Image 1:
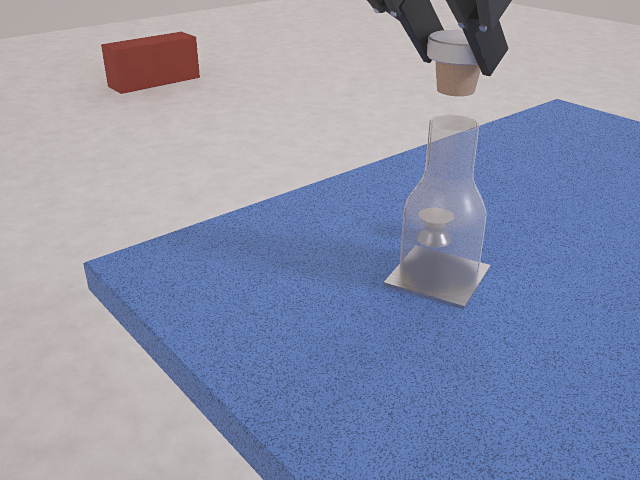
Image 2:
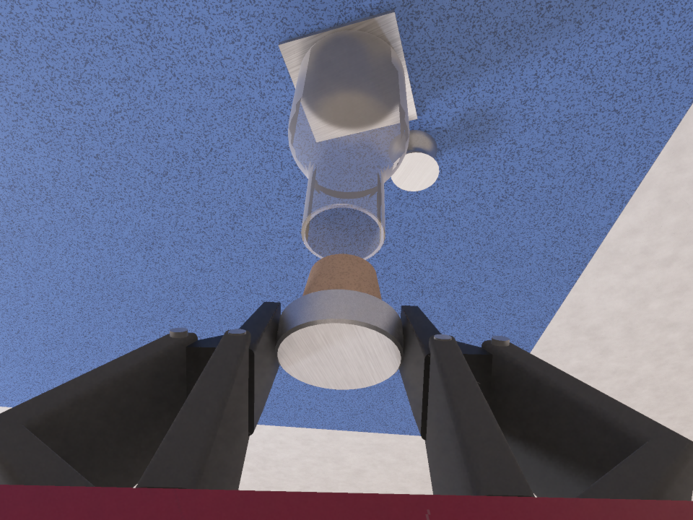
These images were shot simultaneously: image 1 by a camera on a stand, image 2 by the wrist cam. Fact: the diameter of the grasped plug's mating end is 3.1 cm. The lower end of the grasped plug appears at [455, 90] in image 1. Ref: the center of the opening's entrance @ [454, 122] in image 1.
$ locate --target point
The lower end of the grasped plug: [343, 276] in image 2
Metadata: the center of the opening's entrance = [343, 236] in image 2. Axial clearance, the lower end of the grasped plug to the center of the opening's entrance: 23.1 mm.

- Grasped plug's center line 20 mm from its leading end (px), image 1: [458, 61]
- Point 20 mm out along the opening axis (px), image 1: [457, 95]
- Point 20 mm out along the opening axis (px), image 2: [341, 272]
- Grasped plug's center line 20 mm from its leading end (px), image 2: [341, 319]
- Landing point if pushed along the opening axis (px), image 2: [345, 234]
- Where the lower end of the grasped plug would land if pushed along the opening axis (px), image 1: [452, 122]
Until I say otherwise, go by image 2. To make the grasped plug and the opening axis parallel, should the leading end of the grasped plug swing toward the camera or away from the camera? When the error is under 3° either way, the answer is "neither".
neither
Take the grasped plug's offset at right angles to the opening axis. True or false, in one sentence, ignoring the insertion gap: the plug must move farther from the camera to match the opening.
True, it must move farther from the camera.
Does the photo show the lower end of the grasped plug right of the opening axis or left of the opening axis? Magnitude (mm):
0.9 mm right
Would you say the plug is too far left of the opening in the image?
No
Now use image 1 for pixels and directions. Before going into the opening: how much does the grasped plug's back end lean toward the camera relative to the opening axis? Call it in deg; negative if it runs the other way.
0.0
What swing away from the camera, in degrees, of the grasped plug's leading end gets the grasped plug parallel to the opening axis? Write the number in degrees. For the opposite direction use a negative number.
0.0
